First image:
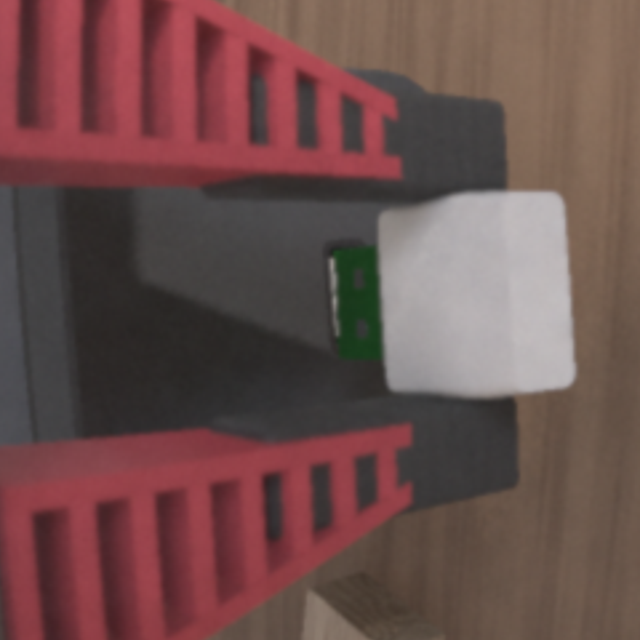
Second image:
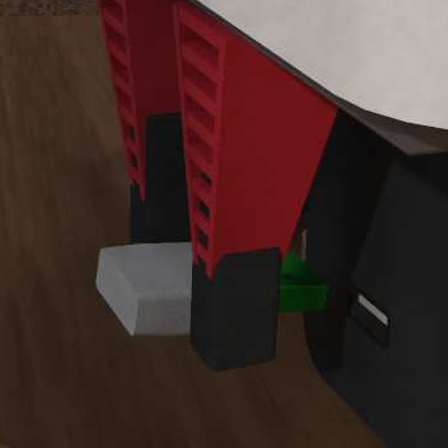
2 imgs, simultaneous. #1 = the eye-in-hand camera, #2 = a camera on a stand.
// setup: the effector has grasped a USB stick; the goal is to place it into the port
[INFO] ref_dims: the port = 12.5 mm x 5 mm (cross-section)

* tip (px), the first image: (352, 304)
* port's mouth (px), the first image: (348, 296)
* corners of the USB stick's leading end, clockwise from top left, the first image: (331, 251), (366, 250), (372, 356), (337, 359)
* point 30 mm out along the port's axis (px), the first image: (523, 292)
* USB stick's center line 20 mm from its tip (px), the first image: (456, 297)
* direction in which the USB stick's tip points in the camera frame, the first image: [-0.52, 0.11, 0.85]
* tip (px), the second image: (309, 280)
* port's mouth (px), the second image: (368, 315)
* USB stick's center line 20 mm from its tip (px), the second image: (194, 286)
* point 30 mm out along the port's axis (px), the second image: (197, 344)
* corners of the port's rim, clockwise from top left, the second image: (351, 286), (387, 317), (385, 345), (349, 313)
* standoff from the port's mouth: 11.0 mm
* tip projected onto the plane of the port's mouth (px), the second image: (370, 271)
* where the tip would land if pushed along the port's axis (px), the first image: (297, 304)
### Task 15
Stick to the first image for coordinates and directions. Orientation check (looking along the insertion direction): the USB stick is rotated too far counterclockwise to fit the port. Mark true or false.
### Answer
False
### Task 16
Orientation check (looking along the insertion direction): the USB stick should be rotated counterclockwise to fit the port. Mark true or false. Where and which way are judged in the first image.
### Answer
True
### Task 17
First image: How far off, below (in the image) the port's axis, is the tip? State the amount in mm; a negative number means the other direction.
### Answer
1.0
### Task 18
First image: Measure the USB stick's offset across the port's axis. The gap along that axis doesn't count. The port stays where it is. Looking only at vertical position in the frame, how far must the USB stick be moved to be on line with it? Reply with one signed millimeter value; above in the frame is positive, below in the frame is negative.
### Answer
+1.0 mm
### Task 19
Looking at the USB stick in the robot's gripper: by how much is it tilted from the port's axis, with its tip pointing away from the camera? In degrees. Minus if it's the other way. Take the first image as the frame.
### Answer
7
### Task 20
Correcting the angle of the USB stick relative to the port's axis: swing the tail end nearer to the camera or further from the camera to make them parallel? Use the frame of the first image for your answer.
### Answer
further
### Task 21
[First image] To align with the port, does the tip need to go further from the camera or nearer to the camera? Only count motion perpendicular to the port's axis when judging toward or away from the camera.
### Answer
further
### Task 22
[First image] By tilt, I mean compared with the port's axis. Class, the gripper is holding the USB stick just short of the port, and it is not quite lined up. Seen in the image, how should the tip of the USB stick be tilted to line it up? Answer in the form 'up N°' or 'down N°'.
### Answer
up 2°
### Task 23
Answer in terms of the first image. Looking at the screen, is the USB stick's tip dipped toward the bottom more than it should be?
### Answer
Yes
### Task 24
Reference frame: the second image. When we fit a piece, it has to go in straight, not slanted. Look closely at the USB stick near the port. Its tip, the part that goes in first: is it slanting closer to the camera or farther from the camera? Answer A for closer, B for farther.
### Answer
B
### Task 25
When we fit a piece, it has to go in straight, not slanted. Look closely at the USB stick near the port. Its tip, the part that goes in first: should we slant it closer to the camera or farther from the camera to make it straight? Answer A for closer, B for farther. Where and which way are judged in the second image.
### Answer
A
